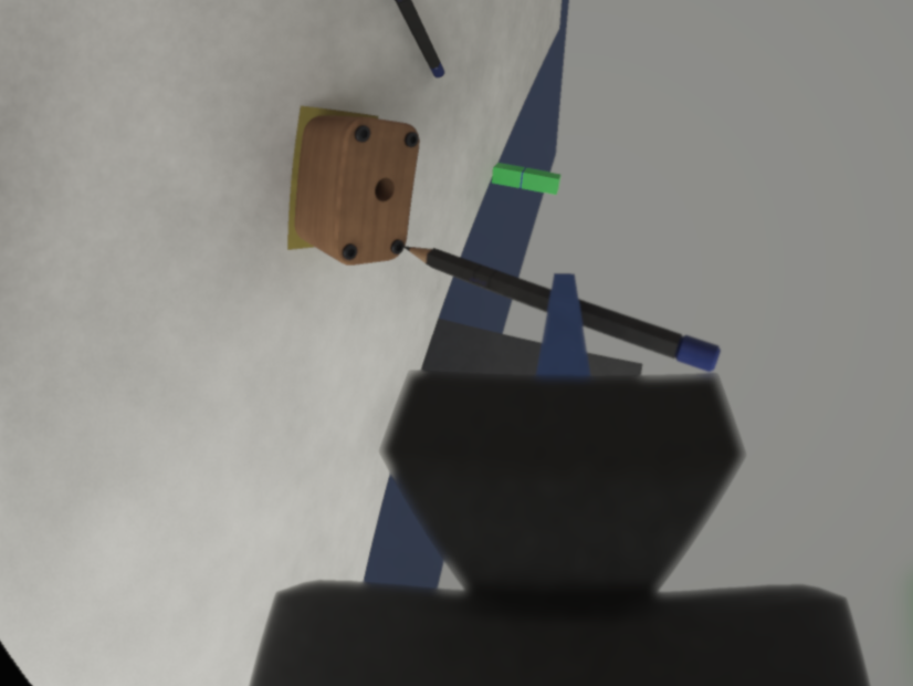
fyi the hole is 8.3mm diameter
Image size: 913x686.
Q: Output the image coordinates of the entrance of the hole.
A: [384, 189]
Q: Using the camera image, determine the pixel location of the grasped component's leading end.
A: [404, 247]
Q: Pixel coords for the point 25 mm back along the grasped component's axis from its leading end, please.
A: [454, 266]
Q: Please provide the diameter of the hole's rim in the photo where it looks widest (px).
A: 24
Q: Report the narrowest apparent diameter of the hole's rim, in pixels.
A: 19
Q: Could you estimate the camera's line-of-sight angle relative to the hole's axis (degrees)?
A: 36
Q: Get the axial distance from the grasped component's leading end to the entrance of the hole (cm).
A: 0.0
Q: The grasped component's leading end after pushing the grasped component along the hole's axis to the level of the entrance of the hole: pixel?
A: [404, 247]
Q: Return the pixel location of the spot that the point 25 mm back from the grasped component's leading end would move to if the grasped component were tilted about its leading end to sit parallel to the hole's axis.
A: [450, 266]
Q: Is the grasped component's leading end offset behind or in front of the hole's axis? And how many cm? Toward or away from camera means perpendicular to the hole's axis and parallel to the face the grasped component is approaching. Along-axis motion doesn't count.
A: 1.8 cm behind
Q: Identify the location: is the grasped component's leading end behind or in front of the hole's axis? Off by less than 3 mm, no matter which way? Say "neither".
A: behind
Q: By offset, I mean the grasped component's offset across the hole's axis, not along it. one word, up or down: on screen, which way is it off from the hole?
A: down
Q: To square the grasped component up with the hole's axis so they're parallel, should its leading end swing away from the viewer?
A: yes
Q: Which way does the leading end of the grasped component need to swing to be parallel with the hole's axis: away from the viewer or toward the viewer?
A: away
